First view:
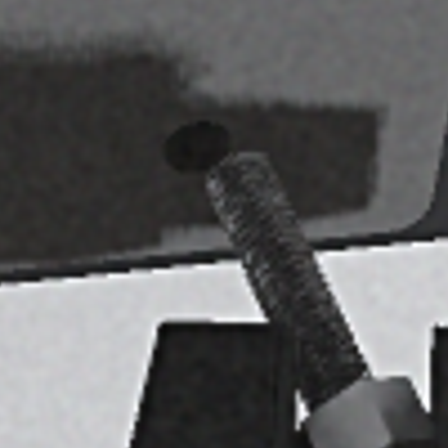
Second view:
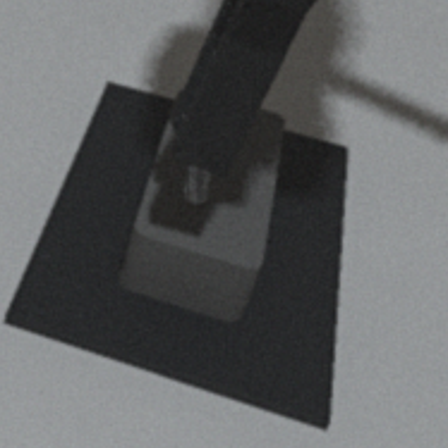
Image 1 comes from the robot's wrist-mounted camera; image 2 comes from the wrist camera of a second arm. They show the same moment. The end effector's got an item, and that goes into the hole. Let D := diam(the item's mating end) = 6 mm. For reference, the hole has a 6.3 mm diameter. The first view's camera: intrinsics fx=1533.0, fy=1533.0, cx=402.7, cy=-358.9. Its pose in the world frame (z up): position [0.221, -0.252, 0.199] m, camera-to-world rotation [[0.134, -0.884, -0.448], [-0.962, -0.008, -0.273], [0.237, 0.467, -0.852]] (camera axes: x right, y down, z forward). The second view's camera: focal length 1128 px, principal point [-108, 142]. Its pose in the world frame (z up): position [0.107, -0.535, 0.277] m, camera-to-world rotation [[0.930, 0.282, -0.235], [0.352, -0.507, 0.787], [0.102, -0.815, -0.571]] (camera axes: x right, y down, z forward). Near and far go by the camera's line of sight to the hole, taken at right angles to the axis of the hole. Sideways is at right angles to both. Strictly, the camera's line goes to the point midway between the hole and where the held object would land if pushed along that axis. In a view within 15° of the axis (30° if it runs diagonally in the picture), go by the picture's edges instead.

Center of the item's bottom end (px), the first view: [235, 171]
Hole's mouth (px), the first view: [197, 147]
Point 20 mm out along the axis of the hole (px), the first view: [229, 336]
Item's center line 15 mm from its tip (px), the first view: [304, 316]
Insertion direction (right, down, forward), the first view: [-0.24, -0.47, 0.85]
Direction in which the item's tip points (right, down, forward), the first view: [-0.45, -0.56, 0.69]
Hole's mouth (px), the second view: [196, 198]
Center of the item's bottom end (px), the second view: [195, 196]
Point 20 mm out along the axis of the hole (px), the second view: [215, 138]
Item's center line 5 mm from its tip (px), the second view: [197, 183]
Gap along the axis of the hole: 3 mm
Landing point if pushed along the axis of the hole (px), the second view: [192, 204]
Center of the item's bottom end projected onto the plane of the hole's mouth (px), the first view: [231, 149]
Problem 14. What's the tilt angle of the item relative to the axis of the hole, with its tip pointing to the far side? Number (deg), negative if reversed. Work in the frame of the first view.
-10
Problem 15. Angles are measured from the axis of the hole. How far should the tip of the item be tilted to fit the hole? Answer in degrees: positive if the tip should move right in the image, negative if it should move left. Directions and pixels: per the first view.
+13°
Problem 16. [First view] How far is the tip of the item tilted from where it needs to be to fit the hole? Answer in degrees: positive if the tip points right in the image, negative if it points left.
-13°
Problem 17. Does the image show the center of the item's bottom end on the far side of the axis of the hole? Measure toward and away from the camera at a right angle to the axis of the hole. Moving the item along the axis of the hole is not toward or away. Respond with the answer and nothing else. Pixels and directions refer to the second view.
No
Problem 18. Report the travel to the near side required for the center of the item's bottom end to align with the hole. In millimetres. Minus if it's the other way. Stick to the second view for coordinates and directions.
-3
